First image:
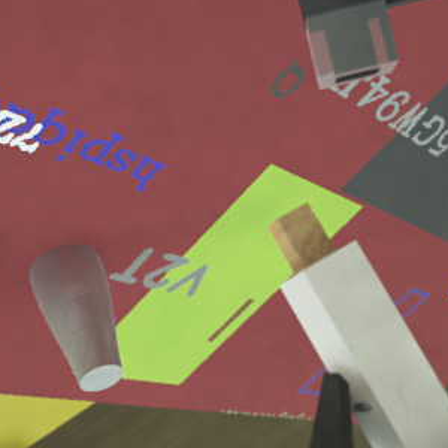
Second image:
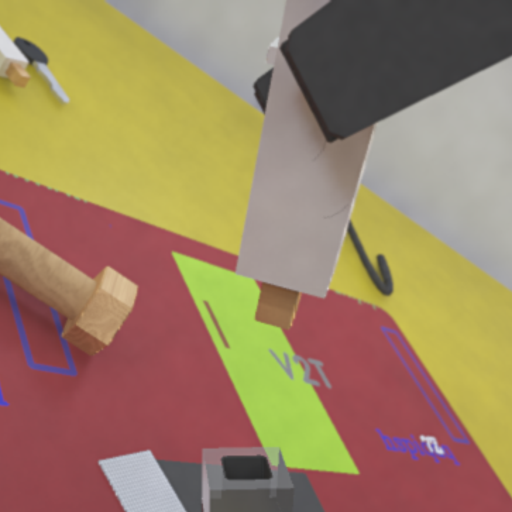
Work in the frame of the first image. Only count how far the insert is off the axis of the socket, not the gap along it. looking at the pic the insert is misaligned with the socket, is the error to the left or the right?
to the left

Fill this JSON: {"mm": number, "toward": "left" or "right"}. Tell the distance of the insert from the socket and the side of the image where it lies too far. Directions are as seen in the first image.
{"mm": 16.4, "toward": "left"}

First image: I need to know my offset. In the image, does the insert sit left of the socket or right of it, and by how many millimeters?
Left of it, 16.4 mm

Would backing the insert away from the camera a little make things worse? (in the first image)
No

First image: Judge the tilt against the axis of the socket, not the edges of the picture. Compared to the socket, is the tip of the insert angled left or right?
Left.

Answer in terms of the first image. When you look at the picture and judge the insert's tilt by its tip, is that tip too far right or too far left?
The tip is too far left.

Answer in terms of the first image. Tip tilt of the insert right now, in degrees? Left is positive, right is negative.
+17°

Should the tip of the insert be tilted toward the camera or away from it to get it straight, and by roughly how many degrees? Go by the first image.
Toward the camera, 5°
